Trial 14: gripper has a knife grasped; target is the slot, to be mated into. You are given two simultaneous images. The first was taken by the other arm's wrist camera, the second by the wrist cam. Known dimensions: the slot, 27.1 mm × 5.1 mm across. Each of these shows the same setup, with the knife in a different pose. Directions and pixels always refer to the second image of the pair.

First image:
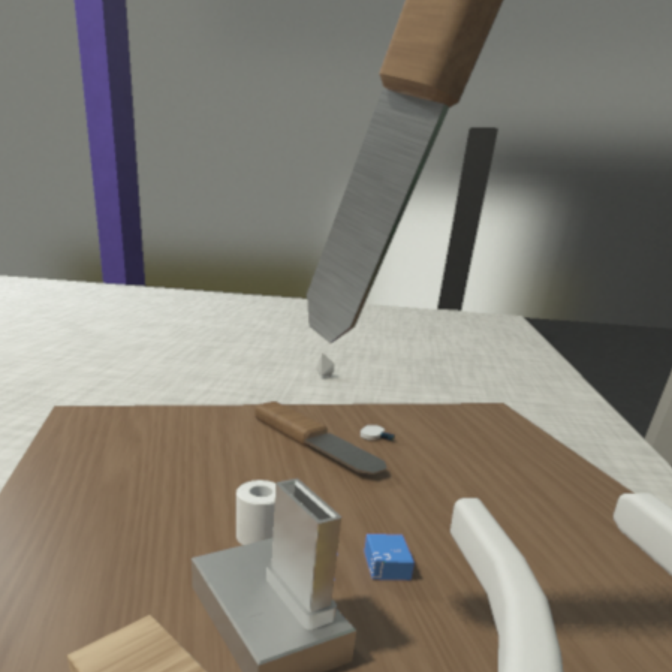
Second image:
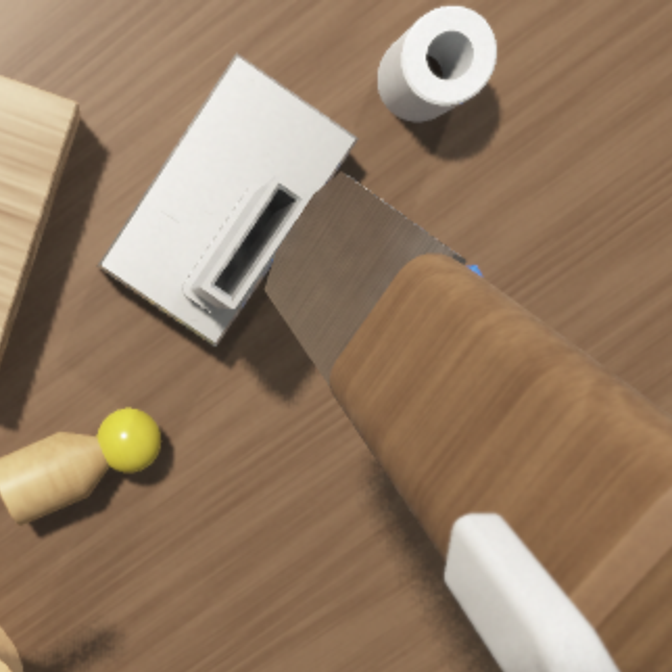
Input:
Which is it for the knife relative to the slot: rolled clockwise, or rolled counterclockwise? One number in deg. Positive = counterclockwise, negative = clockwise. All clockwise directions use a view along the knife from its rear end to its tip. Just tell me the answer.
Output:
4

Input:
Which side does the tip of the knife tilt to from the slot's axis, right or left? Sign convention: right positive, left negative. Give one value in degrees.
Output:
-4

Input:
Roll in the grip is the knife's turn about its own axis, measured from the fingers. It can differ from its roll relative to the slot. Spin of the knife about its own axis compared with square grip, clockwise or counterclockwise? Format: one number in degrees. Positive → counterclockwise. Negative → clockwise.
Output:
-30

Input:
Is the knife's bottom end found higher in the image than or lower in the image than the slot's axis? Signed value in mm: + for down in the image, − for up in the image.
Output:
-0.1
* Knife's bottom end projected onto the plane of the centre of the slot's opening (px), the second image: [255, 242]

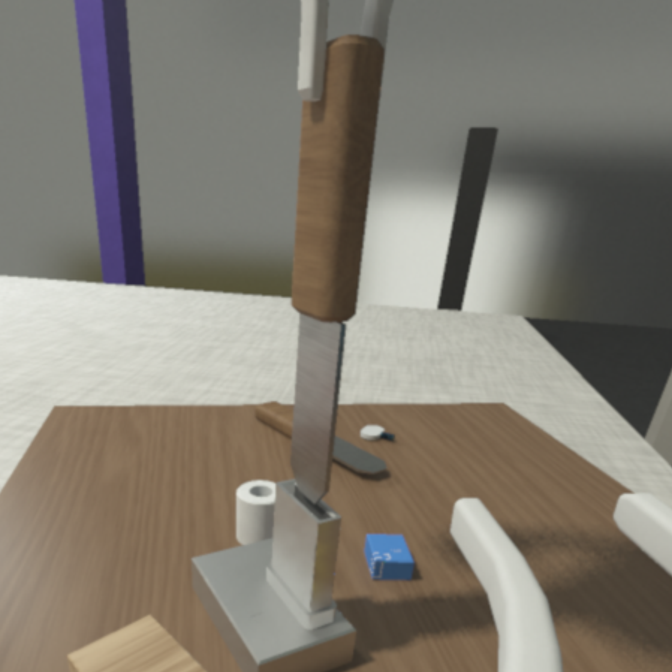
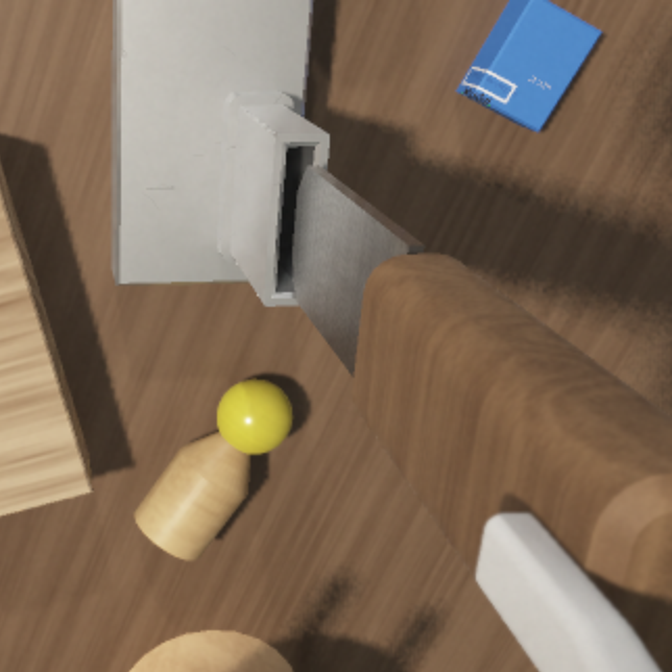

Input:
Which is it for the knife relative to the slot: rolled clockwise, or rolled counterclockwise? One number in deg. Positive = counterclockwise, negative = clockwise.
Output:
0

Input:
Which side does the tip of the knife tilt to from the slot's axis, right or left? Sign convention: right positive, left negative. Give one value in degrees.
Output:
0

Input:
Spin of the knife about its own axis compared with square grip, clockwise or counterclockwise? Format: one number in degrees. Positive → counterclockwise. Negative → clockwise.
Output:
0

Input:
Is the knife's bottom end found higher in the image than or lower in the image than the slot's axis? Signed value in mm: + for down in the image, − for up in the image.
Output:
0.0
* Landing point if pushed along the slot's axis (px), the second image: [295, 222]

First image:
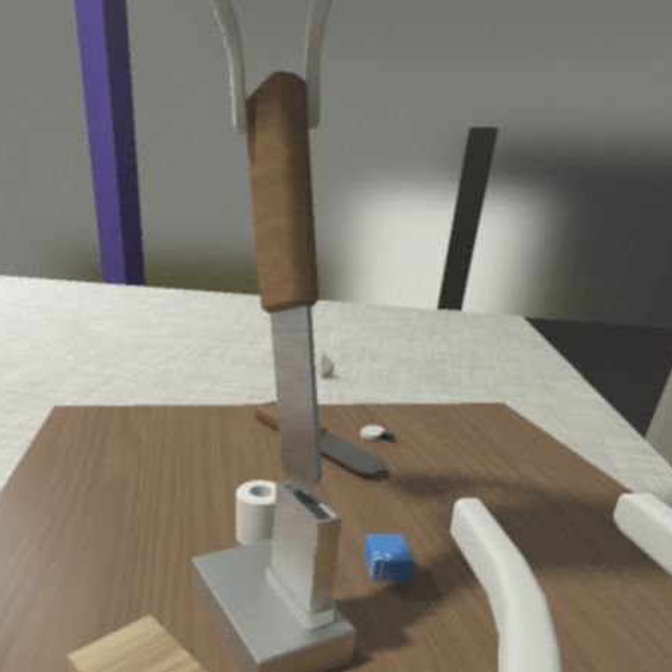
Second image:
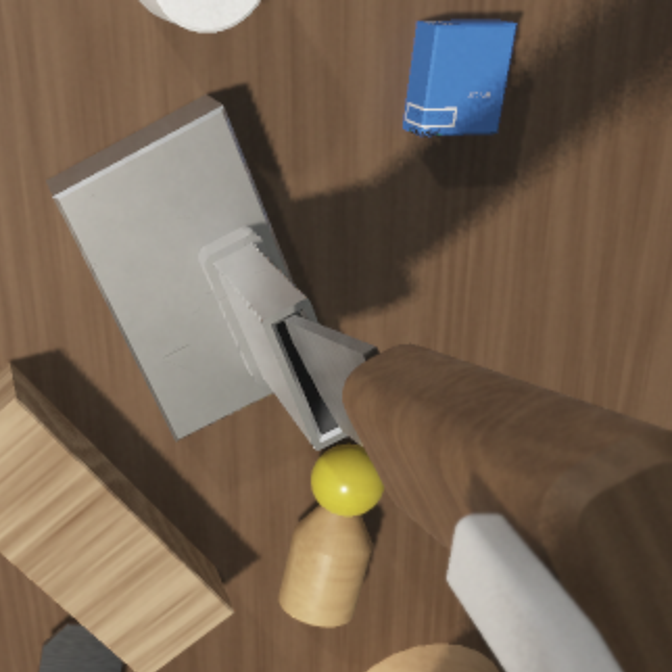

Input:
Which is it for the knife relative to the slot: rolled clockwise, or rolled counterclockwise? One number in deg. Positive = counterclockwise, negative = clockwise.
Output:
3

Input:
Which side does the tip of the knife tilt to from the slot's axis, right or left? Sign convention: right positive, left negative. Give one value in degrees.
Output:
7

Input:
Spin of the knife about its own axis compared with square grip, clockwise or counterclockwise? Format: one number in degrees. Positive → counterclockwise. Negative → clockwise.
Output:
29

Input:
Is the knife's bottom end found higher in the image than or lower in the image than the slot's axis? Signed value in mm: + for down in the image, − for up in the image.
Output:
-2.7
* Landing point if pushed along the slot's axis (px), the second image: [306, 364]

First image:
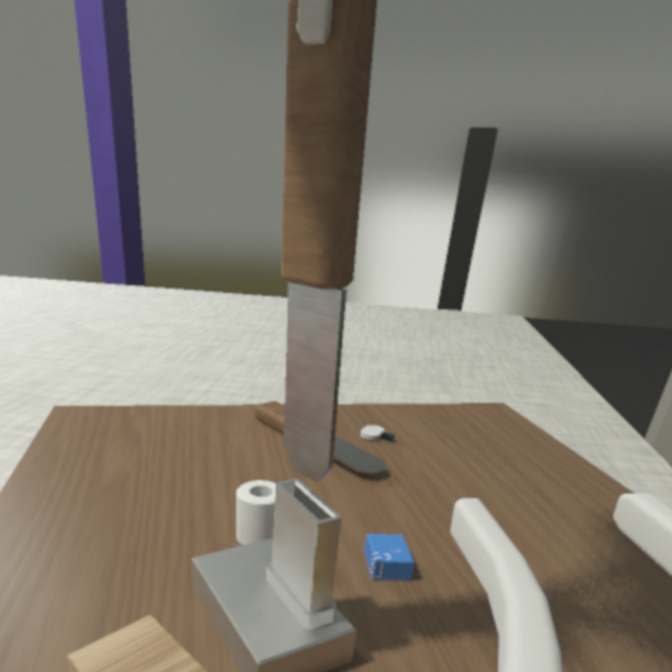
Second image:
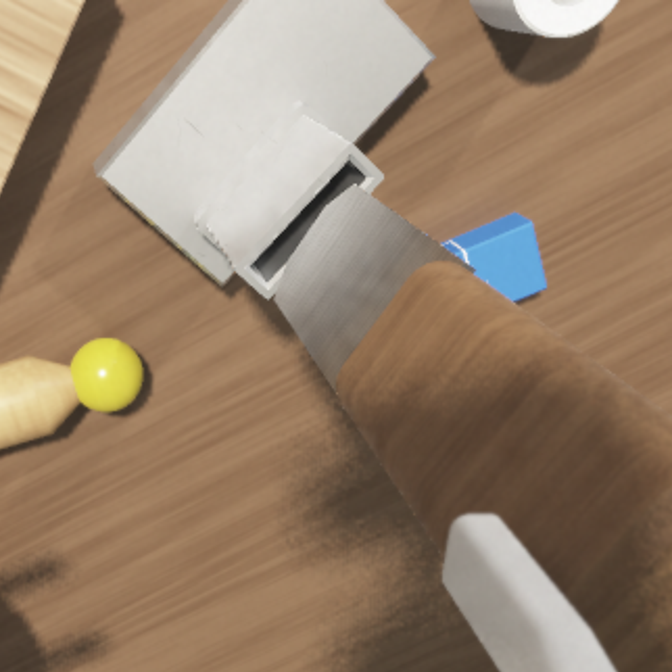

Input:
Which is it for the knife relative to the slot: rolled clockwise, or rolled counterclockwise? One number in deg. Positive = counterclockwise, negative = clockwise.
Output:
10

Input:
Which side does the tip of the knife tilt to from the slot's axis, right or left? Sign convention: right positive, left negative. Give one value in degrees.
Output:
1

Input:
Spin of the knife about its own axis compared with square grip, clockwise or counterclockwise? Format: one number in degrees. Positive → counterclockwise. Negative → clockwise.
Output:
-32

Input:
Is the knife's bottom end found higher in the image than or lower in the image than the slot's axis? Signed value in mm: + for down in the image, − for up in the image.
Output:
-0.3
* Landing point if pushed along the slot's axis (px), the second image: [295, 222]

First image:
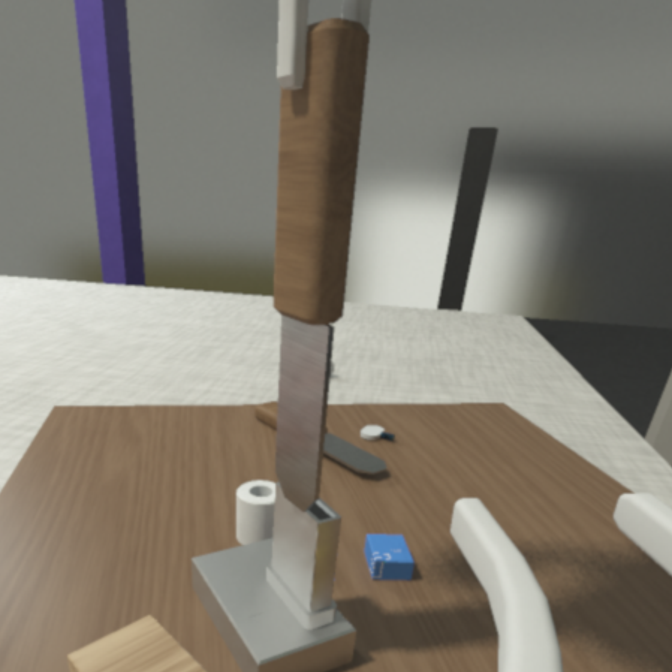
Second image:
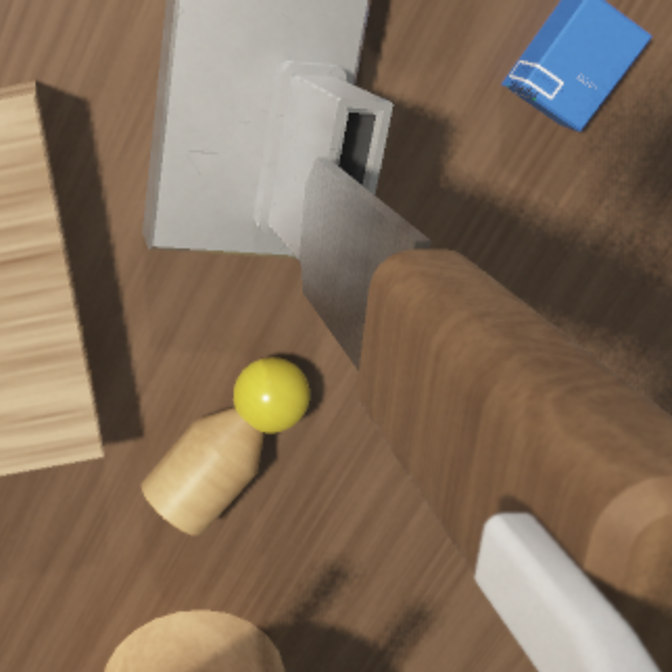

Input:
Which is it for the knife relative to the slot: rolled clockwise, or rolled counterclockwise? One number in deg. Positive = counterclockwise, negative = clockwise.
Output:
5

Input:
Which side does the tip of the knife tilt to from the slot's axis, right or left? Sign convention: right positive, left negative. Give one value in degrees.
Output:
1

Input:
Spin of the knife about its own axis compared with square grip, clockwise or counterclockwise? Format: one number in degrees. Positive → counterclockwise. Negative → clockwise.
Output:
0

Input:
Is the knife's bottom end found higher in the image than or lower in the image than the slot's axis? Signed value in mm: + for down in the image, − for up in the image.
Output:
4.2
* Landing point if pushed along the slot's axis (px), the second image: [302, 214]
